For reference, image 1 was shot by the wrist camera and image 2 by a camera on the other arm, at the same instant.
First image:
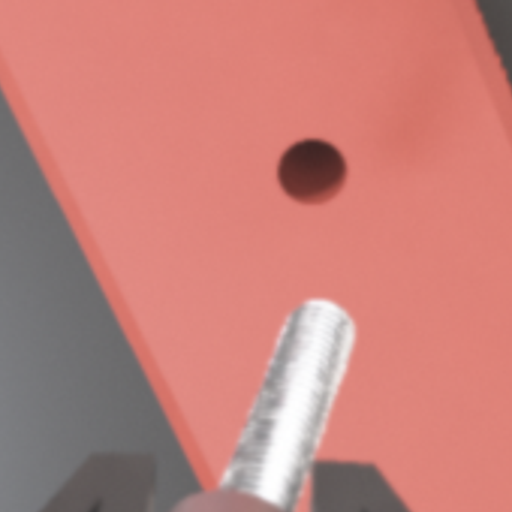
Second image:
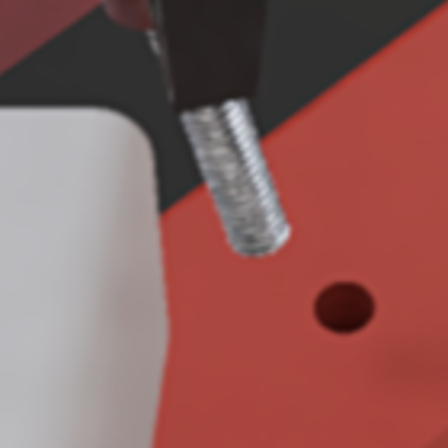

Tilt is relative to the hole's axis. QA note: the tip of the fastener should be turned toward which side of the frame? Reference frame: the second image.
Left
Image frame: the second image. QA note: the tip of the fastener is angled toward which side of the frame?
Right
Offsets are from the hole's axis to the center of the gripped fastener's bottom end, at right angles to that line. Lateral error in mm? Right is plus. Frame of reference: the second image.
-7.6 mm
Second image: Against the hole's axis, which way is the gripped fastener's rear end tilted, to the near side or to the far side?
Far side
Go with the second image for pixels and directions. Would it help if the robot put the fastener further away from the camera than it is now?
Yes
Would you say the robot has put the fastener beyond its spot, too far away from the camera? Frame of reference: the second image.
No
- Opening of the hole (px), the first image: [312, 171]
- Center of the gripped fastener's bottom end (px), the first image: [321, 329]
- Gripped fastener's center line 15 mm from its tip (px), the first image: [286, 423]
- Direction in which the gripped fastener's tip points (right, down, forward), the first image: [0.17, -0.44, 0.88]
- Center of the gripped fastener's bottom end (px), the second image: [259, 236]
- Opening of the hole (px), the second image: [344, 307]
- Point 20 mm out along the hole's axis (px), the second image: [335, 199]
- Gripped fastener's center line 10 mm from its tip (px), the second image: [233, 165]
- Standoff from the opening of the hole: 18.3 mm
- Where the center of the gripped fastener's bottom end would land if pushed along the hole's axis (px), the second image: [272, 333]
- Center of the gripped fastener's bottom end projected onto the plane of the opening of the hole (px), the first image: [316, 252]
